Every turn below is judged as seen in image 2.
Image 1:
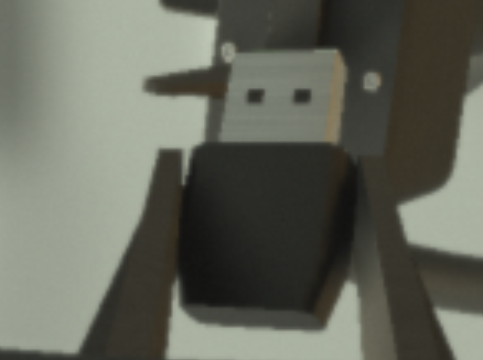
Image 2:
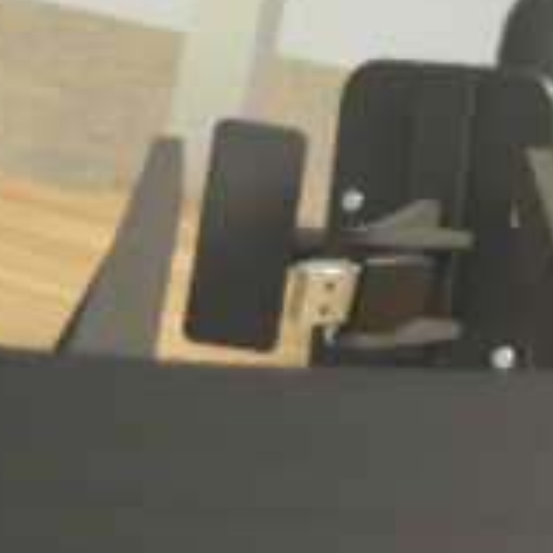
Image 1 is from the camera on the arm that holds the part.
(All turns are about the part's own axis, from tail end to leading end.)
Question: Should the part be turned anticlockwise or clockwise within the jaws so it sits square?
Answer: Anticlockwise

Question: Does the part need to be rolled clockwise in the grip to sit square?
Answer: No
